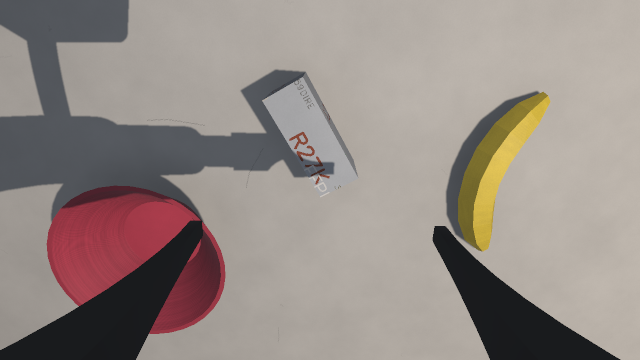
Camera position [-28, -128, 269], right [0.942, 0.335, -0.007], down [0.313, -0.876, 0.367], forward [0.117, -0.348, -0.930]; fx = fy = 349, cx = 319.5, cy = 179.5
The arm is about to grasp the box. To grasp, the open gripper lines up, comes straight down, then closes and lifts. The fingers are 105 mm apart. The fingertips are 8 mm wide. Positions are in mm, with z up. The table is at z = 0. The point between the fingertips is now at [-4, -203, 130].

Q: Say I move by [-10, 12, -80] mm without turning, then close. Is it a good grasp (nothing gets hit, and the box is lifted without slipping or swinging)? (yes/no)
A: no

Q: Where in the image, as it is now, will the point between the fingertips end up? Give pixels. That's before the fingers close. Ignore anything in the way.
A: [311, 148]

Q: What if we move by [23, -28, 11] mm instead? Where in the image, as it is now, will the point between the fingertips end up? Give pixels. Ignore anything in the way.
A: [344, 306]

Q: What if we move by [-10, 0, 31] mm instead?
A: [292, 264]
